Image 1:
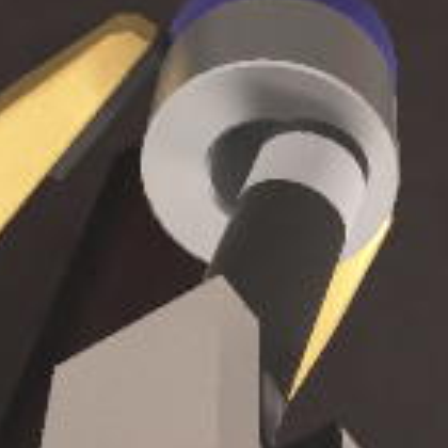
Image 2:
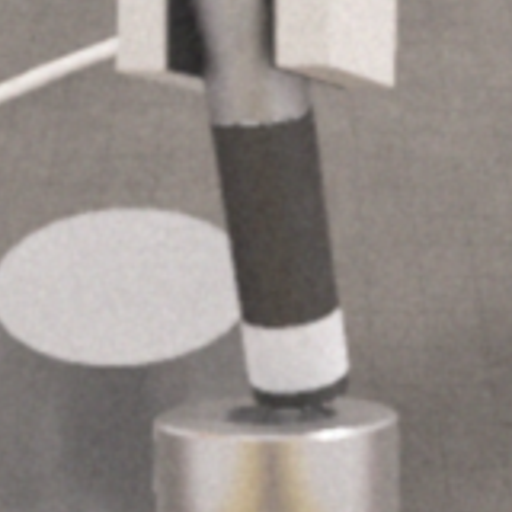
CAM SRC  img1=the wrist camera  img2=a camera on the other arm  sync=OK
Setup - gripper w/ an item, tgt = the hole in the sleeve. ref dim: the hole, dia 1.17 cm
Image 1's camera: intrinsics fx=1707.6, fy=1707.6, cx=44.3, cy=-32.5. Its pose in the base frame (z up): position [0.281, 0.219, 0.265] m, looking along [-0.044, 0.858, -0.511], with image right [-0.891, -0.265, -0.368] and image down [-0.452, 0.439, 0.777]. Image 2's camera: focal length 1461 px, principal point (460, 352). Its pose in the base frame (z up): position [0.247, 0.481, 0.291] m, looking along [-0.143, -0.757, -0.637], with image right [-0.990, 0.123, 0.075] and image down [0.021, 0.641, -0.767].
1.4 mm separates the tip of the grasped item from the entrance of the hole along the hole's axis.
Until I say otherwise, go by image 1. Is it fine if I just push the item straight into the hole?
Not yet. Tilt the item's rear end 12° right and 10° toward the camera, pivoting on its tip. Shift the item 4.6 mm left and 3.1 mm away from the camera. Then guide it straight in.
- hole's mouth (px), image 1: (267, 174)
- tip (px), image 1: (316, 159)
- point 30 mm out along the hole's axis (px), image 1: (249, 365)
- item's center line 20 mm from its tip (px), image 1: (258, 301)
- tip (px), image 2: (301, 392)
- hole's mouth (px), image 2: (276, 414)
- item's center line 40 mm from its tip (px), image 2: (248, 19)
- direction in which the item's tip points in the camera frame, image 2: [0.09, 0.92, 0.38]
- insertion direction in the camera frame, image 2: [0.00, 0.99, 0.13]
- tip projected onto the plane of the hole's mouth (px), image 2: (301, 405)
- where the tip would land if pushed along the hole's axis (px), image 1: (316, 151)
